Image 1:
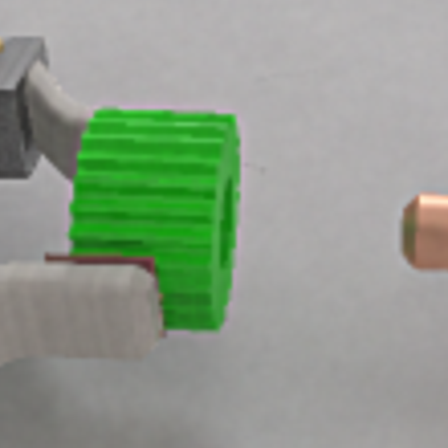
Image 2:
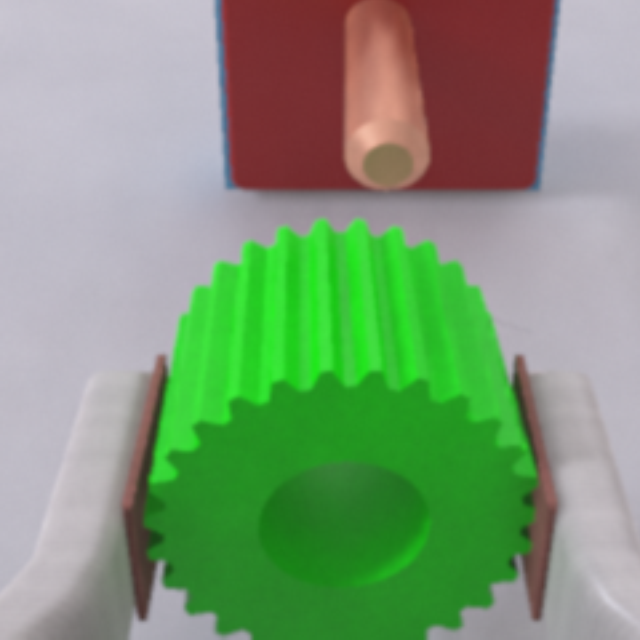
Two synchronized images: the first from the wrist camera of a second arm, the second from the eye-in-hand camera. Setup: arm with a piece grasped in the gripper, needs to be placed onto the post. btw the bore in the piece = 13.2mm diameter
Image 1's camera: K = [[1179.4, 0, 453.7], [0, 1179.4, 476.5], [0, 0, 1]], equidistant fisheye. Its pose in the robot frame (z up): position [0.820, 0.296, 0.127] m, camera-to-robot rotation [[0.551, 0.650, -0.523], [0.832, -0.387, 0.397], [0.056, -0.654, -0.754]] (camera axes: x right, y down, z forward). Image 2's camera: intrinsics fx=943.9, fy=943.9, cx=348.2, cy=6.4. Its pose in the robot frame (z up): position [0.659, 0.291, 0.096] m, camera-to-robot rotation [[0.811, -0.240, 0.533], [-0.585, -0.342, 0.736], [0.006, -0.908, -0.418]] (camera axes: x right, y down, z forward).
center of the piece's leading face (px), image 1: [226, 223]
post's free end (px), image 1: [402, 230]
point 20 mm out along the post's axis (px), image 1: [250, 222]
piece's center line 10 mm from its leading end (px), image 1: [155, 219]
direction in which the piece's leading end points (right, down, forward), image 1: [0.99, 0.07, 0.09]
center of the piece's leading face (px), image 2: [335, 354]
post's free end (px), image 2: [388, 164]
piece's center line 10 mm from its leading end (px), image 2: [339, 437]
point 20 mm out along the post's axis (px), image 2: [397, 281]
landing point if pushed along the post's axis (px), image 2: [337, 198]
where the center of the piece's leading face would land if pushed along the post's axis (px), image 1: [404, 232]
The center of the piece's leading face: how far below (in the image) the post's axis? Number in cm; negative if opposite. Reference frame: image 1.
0.0
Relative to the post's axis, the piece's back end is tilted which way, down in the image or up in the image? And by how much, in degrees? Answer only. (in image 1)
1° up
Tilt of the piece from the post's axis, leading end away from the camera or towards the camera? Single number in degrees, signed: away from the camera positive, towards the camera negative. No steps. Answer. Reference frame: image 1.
4
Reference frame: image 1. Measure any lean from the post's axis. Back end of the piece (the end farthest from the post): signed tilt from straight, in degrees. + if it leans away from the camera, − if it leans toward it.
-4°
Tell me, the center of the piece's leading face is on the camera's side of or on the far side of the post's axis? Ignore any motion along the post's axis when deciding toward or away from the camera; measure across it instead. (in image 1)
far side
